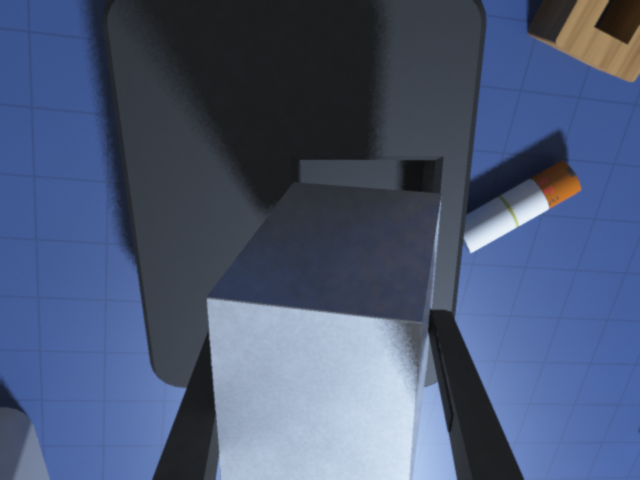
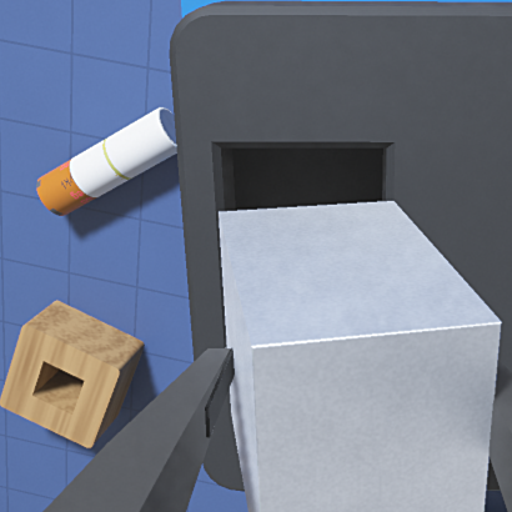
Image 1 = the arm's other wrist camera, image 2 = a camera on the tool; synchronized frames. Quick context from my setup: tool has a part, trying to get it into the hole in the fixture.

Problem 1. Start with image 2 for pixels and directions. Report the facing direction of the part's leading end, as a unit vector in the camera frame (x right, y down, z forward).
[-0.22, -0.41, 0.89]
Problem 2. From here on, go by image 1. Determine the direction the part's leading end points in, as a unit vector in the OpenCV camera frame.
[0.22, -0.41, 0.89]
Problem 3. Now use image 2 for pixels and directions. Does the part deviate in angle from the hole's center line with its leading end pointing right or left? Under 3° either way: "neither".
Left
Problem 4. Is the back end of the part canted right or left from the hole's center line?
Right
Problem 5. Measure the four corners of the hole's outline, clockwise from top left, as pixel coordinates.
[219, 149], [387, 149], [383, 342], [231, 342]
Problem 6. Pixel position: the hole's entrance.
[305, 250]
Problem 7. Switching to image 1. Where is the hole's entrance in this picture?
[364, 241]
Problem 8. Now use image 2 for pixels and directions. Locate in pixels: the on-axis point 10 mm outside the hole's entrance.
[303, 263]
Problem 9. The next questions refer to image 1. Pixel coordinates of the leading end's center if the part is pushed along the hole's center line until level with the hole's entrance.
[357, 228]
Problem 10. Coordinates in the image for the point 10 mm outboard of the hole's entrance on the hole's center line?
[366, 255]
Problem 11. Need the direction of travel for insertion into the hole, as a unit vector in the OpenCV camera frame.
[0.00, -0.45, 0.90]
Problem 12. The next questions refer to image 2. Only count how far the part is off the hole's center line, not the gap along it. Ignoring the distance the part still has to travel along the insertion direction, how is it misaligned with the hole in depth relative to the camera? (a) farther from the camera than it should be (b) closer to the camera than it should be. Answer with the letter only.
a
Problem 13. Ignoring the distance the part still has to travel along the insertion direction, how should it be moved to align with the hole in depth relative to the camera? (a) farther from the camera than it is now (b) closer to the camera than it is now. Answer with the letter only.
b
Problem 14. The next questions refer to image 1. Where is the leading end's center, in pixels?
[363, 273]
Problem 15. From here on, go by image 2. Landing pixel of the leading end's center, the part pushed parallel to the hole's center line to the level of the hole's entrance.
[314, 266]
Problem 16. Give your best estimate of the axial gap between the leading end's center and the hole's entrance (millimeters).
29.3 mm
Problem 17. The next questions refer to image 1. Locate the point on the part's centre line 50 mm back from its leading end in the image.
[326, 378]
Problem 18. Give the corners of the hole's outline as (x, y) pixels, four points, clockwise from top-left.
[297, 162], [436, 162], [424, 312], [300, 312]
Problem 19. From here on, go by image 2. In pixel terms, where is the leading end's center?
[309, 310]
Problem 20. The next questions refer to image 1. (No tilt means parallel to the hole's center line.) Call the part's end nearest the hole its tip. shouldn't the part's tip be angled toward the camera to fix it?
yes
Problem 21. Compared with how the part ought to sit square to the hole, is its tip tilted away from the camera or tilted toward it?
Away from the camera
